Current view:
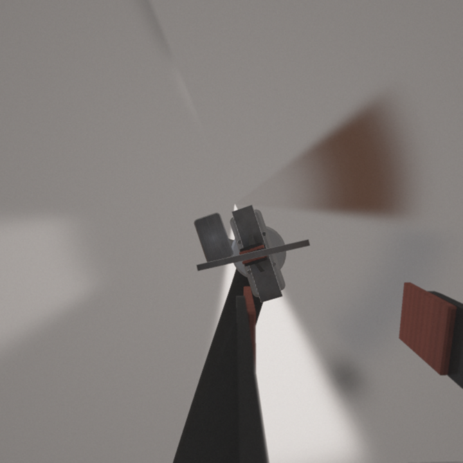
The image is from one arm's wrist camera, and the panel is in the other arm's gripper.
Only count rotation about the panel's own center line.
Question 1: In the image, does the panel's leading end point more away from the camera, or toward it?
toward
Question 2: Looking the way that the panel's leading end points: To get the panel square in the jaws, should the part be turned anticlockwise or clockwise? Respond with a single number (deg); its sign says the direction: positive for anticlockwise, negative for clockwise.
-5
